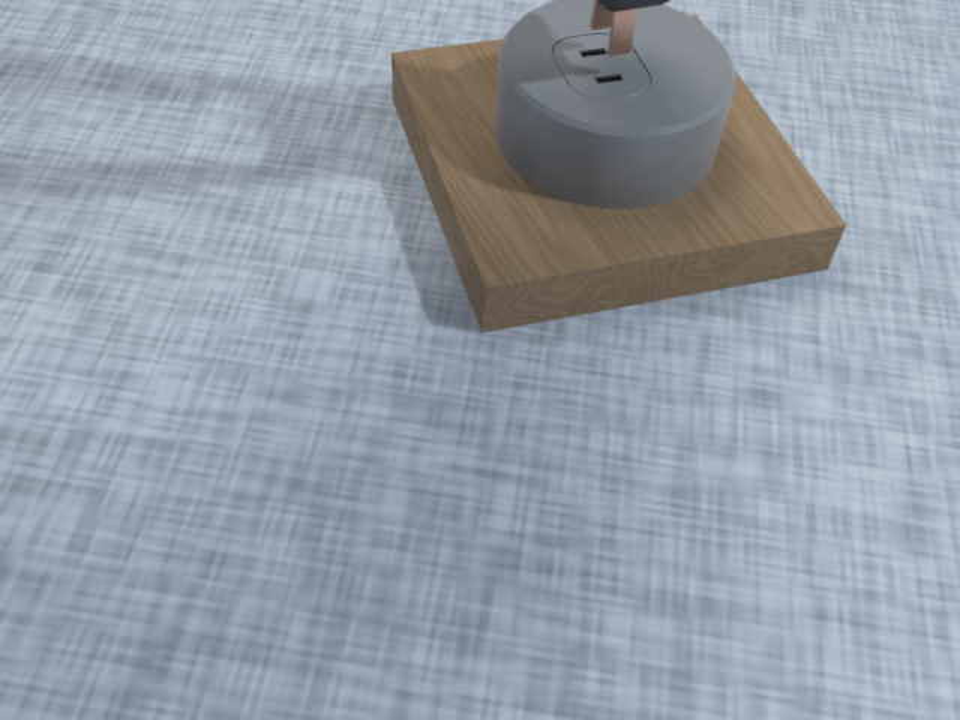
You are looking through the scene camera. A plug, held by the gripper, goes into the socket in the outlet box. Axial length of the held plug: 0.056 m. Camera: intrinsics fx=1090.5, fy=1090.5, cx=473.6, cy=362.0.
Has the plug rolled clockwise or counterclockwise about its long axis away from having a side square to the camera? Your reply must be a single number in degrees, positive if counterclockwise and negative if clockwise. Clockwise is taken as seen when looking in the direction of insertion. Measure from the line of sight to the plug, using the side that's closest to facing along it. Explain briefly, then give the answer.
Across its lower end, its midline runs from [599, 42] to [620, 39]
Square to the camera, that would run from [598, 39] to [621, 42]
So it's rolled about 27° counterclockwise
Answer: 27

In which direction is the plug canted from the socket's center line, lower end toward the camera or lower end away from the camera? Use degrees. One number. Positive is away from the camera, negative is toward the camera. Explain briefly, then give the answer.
Lower end at [609, 40]
10 mm back along its center line: [614, 9]
If it were straight, that would be at [615, 9]
The difference has a component of 0.1 px toward the camera
At about 2.04 px/mm, that's 0.1 / 2.04 = 0.0 mm
Its top leans asin(0.0 / 10) = 0° that way
Answer: 0

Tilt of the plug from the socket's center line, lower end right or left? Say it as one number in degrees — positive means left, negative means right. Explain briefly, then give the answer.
Lower end at [609, 40]
10 mm back along its center line: [614, 9]
If it were straight, that would be at [615, 9]
The difference has a component of 0.5 px left
At about 3.69 px/mm, that's 0.5 / 3.69 = 0.1 mm
Its top leans asin(0.1 / 10) = 1° that way, so its lower end points right
Answer: -1

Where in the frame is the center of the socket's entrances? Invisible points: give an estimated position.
[601, 65]

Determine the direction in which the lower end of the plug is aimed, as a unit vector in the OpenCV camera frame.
[-0.04, 0.63, 0.77]

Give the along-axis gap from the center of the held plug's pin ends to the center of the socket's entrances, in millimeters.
7.9 mm

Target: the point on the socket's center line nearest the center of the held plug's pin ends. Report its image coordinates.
[605, 41]
